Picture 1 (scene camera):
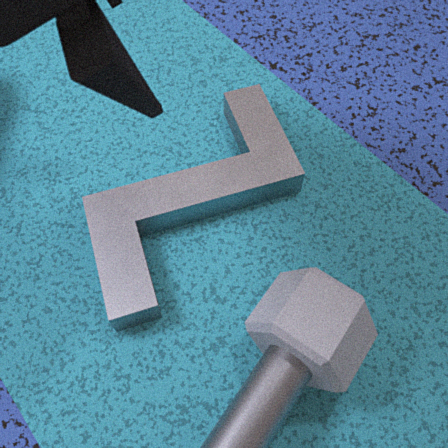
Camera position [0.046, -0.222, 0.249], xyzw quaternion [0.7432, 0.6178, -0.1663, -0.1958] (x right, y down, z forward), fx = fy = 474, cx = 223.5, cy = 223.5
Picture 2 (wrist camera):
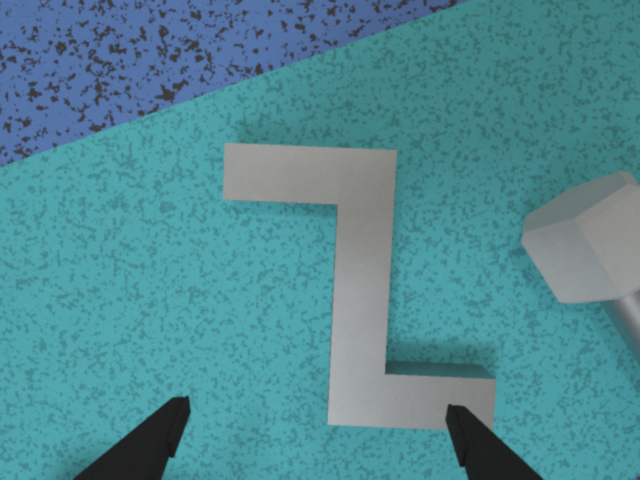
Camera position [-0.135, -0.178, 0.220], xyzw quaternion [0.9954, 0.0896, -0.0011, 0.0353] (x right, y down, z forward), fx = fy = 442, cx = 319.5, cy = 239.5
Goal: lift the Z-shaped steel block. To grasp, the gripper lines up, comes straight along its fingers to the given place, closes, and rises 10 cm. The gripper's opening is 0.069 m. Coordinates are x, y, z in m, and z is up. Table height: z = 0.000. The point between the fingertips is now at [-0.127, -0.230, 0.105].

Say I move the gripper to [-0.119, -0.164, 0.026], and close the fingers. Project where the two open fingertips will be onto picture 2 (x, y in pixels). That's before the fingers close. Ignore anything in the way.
[286, 181] and [444, 186]

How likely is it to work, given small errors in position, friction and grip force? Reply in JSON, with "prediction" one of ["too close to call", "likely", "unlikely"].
{"prediction": "unlikely"}

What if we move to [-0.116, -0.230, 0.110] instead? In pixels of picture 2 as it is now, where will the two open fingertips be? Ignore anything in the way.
[229, 419] and [496, 428]

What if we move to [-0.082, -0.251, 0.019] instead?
[334, 382] and [482, 387]
